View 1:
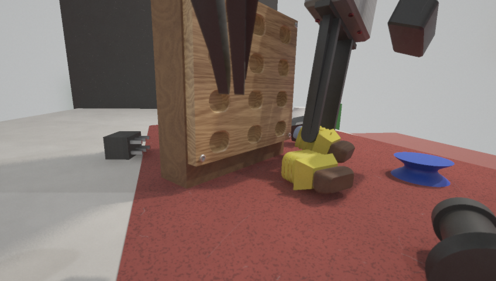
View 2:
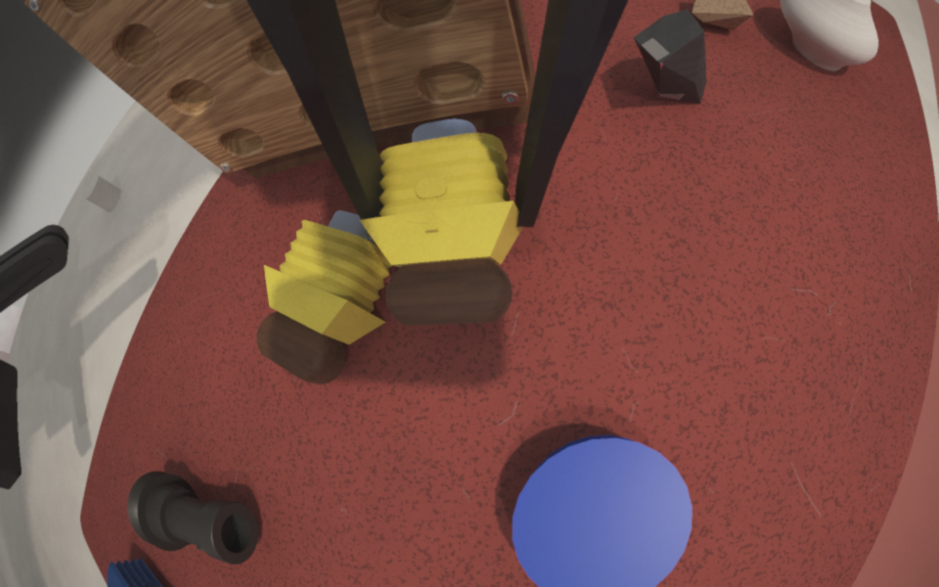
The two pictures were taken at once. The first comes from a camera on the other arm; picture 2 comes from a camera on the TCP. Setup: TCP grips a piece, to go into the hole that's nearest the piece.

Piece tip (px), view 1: (297, 131)
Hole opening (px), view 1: (280, 128)
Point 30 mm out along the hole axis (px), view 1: (305, 132)
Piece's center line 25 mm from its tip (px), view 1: (318, 141)
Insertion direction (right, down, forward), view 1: [-0.77, -0.15, 0.62]
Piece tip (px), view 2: (444, 130)
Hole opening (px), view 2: (448, 83)
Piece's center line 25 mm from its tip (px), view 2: (446, 208)
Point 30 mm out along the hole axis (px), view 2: (441, 151)
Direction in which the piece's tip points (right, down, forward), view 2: [-0.04, -1.00, 0.05]
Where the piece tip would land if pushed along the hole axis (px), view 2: (448, 85)
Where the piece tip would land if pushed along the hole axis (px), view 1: (280, 129)
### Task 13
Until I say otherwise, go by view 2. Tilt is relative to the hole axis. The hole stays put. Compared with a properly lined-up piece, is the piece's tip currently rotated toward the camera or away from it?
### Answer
The tip is rotated 14.1° toward the camera.
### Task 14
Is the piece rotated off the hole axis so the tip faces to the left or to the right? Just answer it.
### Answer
Left
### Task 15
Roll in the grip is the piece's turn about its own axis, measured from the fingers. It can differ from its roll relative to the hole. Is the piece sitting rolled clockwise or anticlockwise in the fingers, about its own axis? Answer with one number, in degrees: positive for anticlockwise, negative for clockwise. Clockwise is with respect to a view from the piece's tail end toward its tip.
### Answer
+13.7
